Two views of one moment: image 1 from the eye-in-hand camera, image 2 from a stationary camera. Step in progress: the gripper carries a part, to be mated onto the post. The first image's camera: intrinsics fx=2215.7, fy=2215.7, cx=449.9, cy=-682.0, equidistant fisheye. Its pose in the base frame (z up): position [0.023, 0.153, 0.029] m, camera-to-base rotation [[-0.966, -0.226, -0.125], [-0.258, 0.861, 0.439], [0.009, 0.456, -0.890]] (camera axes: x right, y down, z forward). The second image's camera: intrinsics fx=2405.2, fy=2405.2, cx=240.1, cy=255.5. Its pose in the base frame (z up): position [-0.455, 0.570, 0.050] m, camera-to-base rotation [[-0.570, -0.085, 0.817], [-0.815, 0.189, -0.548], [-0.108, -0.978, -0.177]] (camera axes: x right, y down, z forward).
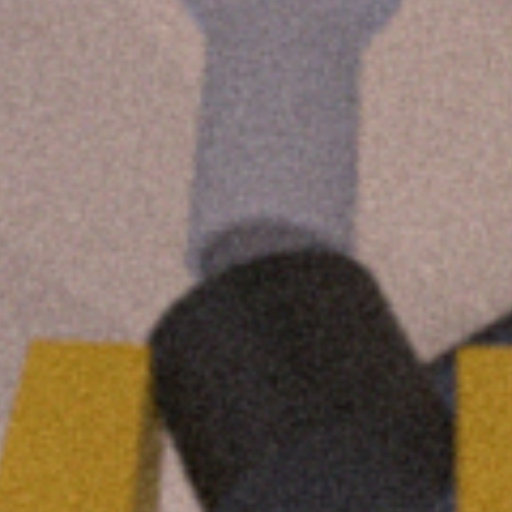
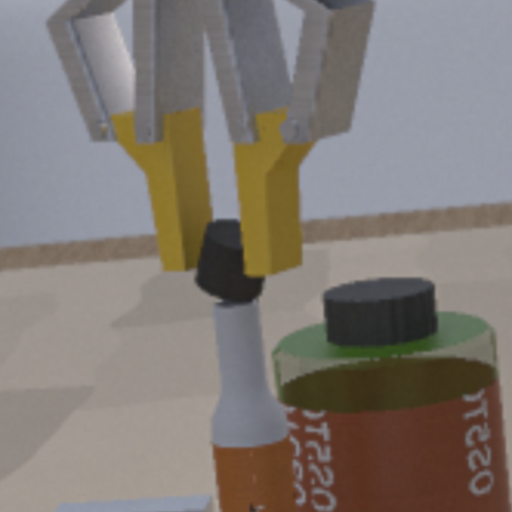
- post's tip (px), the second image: x=235, y=302
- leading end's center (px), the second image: x=228, y=285
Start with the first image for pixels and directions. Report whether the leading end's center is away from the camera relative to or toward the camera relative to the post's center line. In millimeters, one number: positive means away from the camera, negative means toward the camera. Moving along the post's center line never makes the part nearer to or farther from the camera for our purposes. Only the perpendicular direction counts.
1
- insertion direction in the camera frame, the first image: [-0.01, -0.46, 0.89]
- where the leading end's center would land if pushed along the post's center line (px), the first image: x=263, y=279
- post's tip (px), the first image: x=269, y=267
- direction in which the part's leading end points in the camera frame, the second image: [-0.20, 0.88, 0.43]
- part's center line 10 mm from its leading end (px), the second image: x=236, y=247
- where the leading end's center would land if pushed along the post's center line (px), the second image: x=230, y=303
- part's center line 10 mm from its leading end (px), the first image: x=319, y=450
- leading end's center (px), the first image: x=260, y=330
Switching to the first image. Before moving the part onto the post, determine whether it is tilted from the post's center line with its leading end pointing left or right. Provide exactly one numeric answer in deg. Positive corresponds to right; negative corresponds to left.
-23.3
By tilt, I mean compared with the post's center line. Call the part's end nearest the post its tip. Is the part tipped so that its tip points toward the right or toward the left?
Its tip points toward the left.
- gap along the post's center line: 4 mm
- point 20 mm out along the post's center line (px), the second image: x=225, y=218
